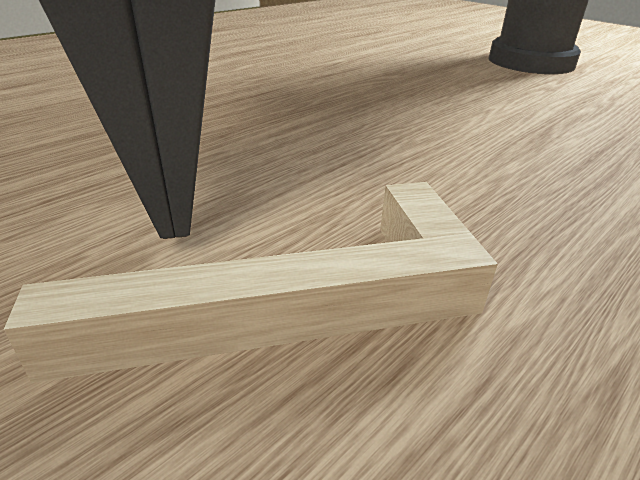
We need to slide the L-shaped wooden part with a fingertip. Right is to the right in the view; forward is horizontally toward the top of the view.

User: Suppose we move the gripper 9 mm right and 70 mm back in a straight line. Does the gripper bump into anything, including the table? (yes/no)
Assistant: yes
